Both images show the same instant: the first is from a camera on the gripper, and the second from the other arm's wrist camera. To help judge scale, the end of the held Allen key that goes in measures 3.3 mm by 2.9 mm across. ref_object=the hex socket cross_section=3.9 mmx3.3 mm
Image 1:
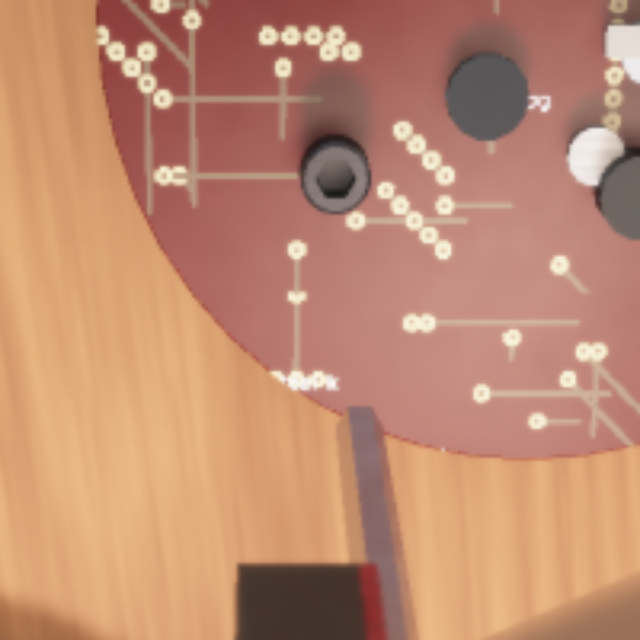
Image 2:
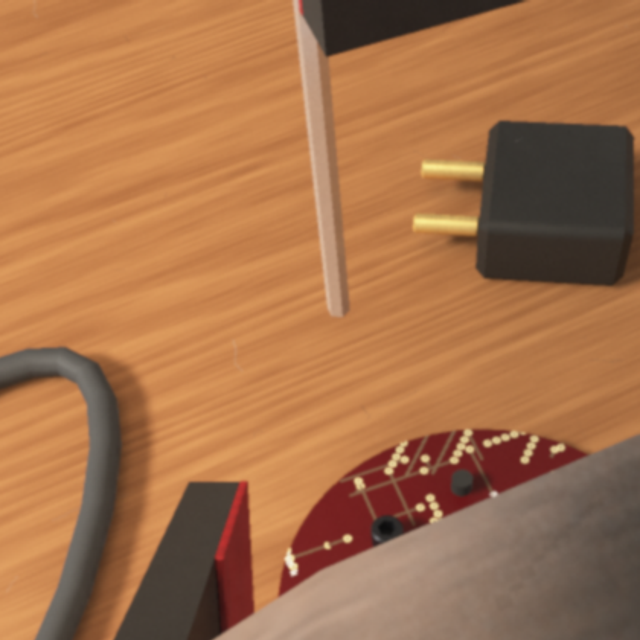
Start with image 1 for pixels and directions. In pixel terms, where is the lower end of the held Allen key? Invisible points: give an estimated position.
(359, 426)
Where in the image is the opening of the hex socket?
(336, 179)
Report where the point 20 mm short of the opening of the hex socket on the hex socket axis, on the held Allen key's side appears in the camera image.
(342, 221)
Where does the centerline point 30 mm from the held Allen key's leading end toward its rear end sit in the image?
(378, 569)
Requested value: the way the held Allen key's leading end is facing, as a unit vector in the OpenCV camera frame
[0.00, -0.42, 0.91]
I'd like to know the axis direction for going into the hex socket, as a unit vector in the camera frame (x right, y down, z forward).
[0.00, -0.42, 0.91]
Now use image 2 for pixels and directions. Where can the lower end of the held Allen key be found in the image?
(339, 310)
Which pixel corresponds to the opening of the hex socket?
(386, 527)
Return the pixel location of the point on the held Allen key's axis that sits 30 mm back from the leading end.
(321, 127)
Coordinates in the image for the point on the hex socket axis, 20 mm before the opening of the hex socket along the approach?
(383, 471)
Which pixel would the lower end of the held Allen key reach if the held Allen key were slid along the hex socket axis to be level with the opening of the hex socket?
(361, 536)
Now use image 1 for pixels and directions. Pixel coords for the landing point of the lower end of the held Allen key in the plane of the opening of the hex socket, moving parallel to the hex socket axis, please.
(333, 239)
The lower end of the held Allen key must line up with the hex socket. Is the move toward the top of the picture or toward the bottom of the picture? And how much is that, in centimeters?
up, 0.55 cm
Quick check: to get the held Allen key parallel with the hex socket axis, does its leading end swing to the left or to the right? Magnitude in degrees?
0°
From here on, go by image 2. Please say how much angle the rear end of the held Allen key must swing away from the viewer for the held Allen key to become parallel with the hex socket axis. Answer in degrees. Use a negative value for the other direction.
0
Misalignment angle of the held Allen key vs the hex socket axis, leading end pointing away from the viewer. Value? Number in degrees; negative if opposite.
0
